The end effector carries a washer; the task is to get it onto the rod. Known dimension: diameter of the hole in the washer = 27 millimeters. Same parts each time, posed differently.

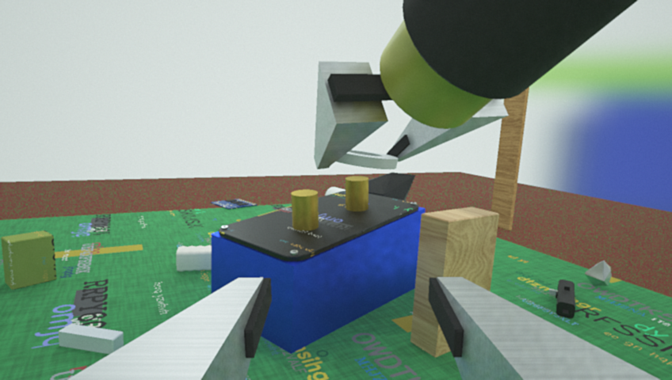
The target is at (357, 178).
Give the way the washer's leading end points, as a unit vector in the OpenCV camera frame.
[-0.14, 0.97, 0.18]

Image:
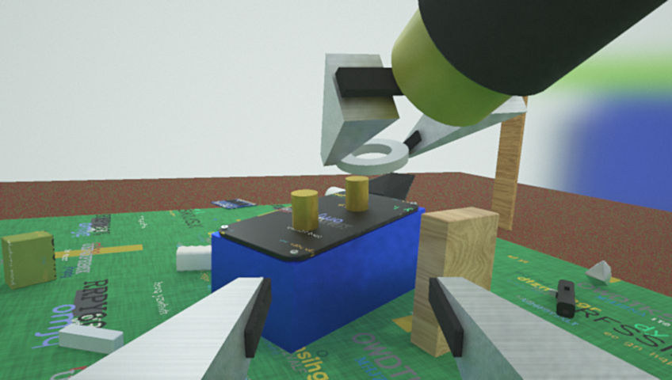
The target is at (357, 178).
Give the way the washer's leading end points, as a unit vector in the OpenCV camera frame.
[0.09, 0.89, 0.44]

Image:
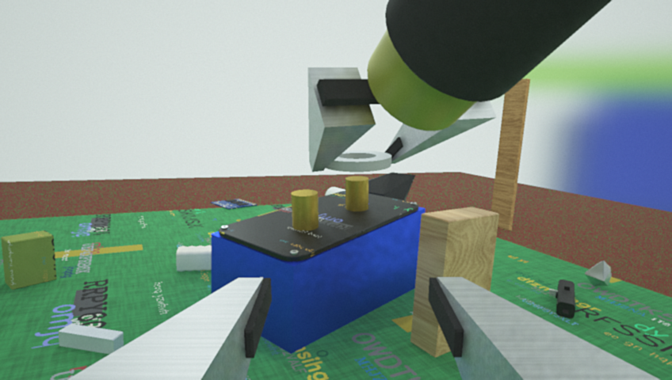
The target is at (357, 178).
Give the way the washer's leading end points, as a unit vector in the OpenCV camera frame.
[0.01, 0.97, 0.24]

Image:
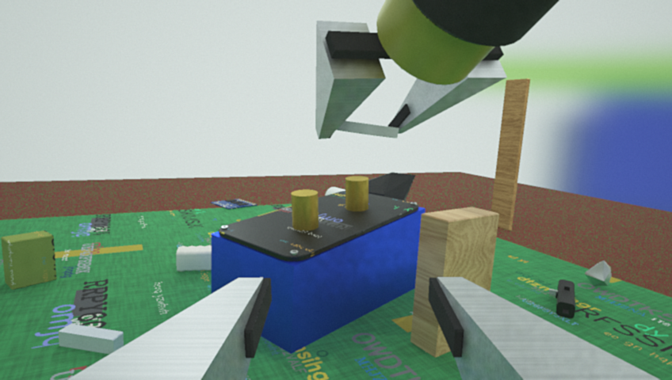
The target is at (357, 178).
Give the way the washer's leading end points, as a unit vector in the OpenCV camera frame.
[-0.13, 0.98, 0.16]

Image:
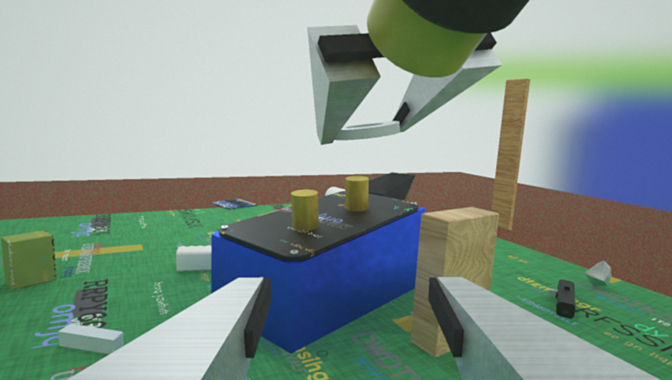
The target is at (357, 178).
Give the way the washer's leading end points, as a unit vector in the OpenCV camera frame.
[0.11, 0.97, 0.21]

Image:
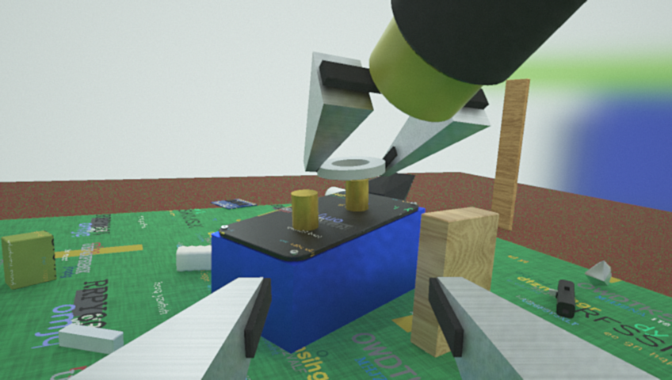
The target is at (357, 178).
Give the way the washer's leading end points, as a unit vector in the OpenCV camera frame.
[0.05, 0.97, 0.26]

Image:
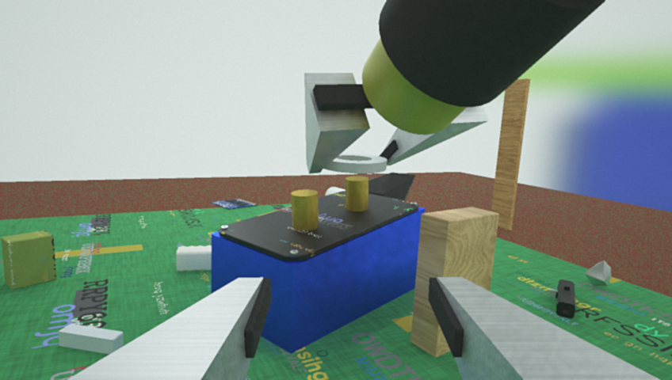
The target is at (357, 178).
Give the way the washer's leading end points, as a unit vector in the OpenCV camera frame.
[-0.04, 0.97, 0.22]
